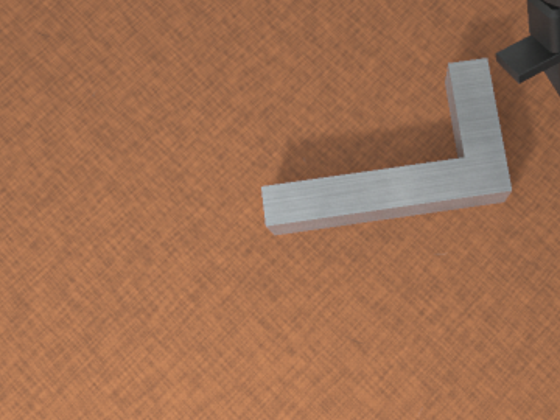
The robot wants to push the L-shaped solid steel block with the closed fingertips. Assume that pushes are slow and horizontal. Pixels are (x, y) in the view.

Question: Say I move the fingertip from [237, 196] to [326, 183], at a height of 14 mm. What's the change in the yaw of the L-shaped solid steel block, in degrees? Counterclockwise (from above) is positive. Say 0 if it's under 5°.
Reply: 0
